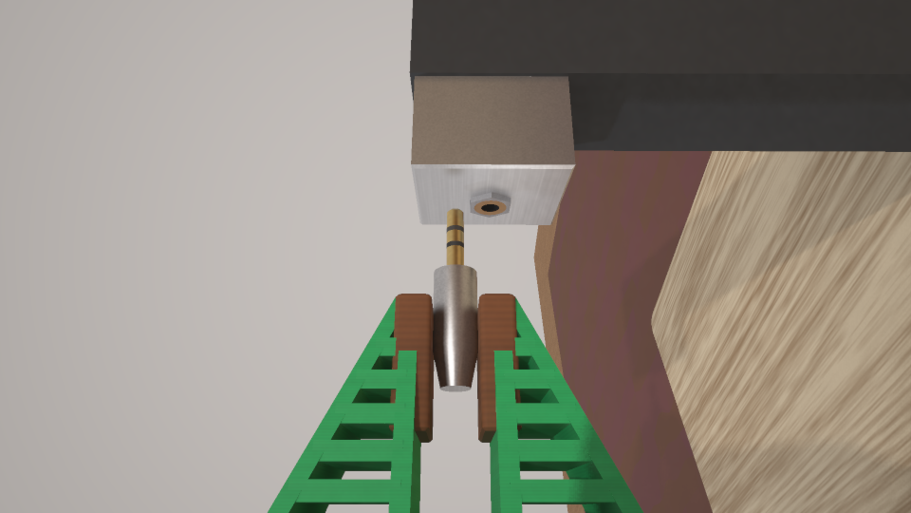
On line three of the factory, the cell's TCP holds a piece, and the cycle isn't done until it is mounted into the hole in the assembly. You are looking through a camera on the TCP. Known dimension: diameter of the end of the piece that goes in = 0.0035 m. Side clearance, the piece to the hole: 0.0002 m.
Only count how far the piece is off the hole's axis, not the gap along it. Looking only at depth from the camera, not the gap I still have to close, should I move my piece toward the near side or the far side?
Toward the far side.
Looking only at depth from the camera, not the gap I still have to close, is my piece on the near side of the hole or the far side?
It's on the near side.
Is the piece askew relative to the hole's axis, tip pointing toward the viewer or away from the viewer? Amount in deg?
4° away
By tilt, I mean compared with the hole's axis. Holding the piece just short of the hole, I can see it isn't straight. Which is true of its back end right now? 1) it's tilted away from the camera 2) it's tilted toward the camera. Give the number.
2
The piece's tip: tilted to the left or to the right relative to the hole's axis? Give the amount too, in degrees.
1° left
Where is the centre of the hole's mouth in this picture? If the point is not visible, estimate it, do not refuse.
(490,207)
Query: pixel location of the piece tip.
(455,211)
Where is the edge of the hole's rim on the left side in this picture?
(481,207)
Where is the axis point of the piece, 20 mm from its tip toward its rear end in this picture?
(455,302)
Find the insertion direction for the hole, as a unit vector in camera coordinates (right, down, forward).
[0.01, -0.93, 0.36]
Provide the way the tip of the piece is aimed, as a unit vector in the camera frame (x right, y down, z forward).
[0.00, -0.90, 0.43]
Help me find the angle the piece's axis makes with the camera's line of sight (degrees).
60
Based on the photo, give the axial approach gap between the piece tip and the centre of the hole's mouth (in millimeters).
3.6
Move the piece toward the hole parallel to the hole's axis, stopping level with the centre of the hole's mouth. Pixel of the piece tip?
(455,195)
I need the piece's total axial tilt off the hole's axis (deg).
4
